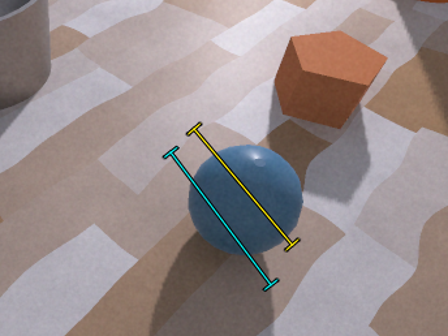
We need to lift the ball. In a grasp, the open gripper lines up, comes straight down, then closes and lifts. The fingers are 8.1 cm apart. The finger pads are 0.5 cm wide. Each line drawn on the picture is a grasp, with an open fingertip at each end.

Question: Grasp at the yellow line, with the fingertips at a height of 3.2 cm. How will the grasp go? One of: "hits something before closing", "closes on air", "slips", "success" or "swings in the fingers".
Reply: success
